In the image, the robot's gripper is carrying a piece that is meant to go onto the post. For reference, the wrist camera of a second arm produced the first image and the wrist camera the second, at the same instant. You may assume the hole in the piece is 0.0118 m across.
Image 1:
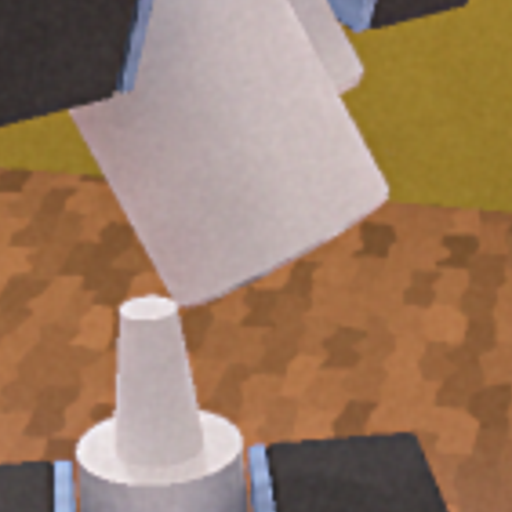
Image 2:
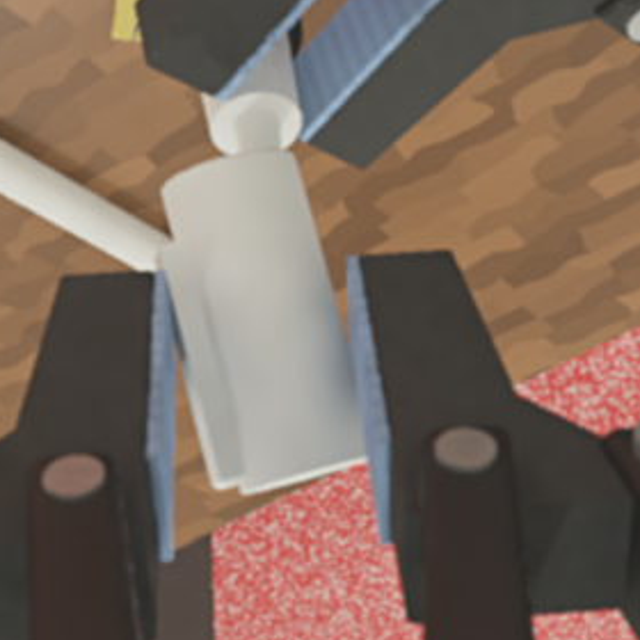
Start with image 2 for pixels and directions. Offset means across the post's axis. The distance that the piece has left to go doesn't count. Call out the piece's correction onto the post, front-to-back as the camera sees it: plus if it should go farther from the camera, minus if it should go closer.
+7.4 mm
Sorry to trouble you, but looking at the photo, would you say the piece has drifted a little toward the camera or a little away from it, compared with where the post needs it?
toward
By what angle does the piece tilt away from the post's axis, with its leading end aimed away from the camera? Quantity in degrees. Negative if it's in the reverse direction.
-30
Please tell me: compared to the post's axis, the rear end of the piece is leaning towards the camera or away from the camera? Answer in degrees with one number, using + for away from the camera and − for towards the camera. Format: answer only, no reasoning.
+30
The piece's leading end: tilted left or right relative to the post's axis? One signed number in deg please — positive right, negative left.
-5
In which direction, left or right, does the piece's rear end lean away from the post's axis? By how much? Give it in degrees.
5° right
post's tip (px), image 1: (148, 308)
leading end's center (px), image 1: (284, 251)
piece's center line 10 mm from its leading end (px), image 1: (200, 97)
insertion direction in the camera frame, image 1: [0.07, 0.90, 0.43]
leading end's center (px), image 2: (227, 172)
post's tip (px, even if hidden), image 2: (267, 186)
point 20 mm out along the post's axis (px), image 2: (296, 335)
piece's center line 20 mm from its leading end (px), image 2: (280, 364)
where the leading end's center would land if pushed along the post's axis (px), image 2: (222, 144)
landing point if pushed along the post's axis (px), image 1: (287, 314)
